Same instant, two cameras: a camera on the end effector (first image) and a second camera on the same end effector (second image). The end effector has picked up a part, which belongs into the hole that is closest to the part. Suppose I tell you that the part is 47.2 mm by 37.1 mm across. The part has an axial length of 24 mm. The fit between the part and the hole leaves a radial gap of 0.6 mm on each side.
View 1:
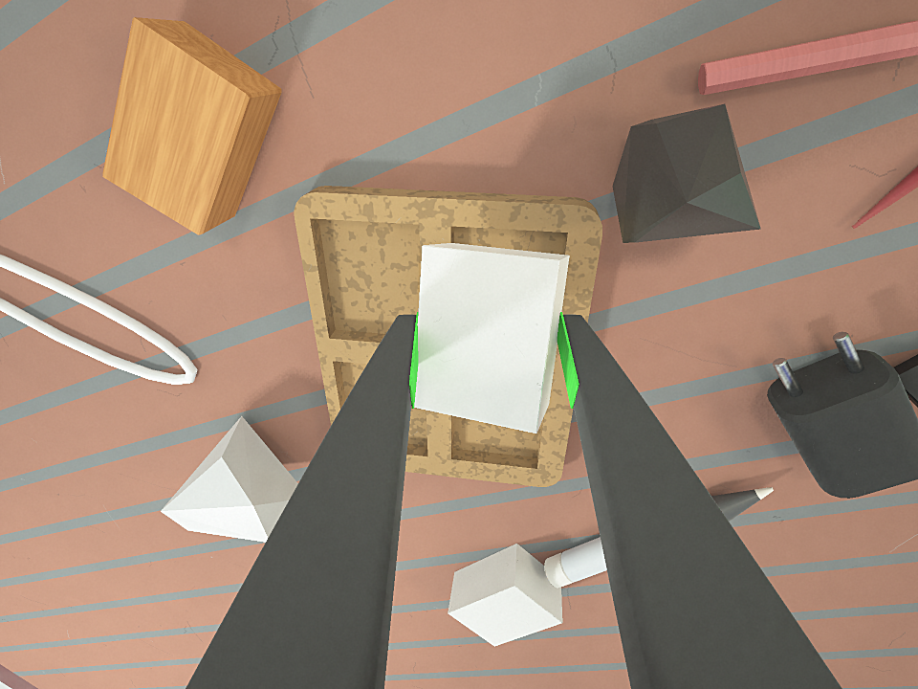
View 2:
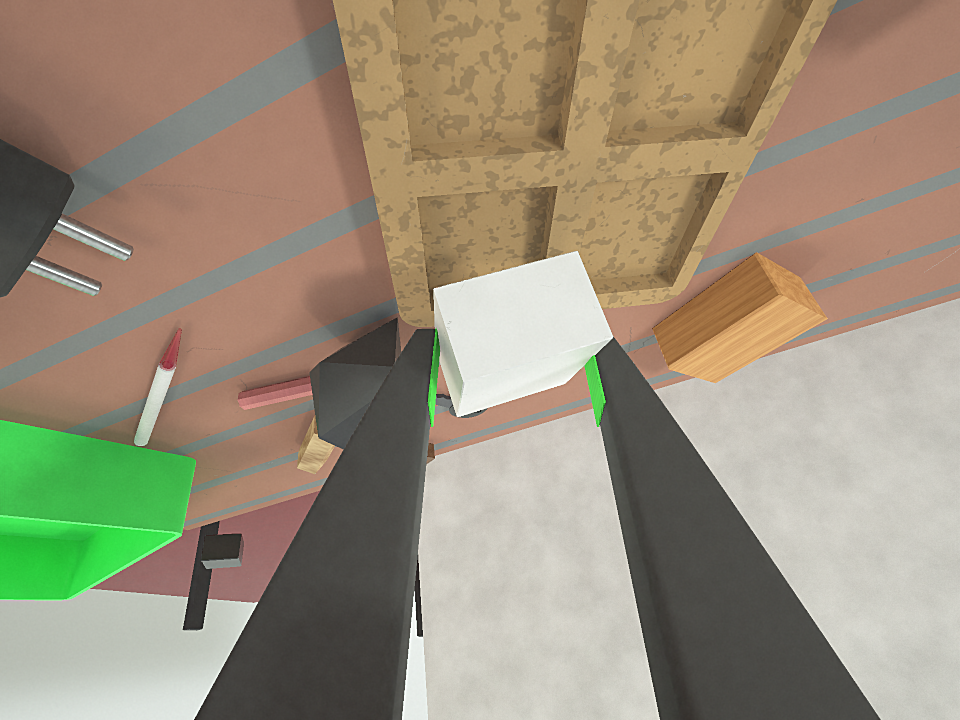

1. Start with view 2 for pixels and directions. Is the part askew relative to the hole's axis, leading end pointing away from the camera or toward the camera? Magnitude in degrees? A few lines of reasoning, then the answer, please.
If it were straight, the part would be seen about 52° from end-on
It's seen about 71° from end-on
Its back end leans 71 - 52 = 19° away from the camera, so its leading end points toward the camera
So: Toward, 19°
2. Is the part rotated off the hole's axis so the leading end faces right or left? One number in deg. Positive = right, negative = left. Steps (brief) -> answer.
Leading end at [496, 305]
20 mm back along its center line: [519, 370]
If it were straight, that would be at [507, 363]
The difference has a component of 10.4 px right
At about 3.7 px/mm, that's 10.4 / 3.7 = 2.8 mm
Its back end leans asin(2.8 / 20) = 8° that way, so its leading end points left
So: -8
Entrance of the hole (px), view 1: [504, 295]
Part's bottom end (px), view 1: [500, 323]
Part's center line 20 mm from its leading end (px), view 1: [483, 337]
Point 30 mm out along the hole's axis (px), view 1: [498, 339]
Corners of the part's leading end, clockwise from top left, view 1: [451, 242], [569, 255], [549, 403], [440, 382]
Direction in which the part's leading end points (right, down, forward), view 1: [0.31, -0.21, 0.93]
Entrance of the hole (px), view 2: [486, 255]
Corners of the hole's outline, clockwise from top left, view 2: [416, 197], [557, 185], [539, 300], [431, 311]
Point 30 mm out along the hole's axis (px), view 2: [502, 333]
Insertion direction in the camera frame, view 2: [-0.14, -0.82, 0.55]
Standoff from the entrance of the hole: 20.0 mm
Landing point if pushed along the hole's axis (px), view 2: [486, 255]
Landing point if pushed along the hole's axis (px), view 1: [504, 296]
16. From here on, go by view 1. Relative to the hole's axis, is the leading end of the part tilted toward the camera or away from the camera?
Away
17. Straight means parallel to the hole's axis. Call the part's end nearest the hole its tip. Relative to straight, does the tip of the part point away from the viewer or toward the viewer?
away
